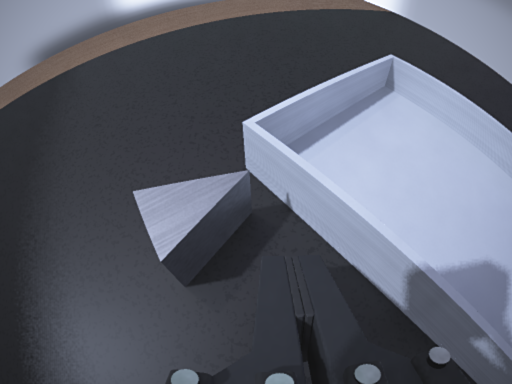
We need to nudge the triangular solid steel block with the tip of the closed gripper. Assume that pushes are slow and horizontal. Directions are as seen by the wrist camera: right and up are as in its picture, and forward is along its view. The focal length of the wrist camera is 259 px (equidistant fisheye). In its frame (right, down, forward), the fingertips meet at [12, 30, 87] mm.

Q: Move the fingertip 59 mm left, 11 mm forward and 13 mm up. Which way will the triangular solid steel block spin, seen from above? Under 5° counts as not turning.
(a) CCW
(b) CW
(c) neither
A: b

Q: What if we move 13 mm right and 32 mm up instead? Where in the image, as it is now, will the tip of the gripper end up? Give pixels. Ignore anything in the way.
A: [327, 187]

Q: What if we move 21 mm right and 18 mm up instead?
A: [350, 226]

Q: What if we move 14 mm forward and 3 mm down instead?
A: [285, 273]

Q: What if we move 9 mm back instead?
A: [293, 286]
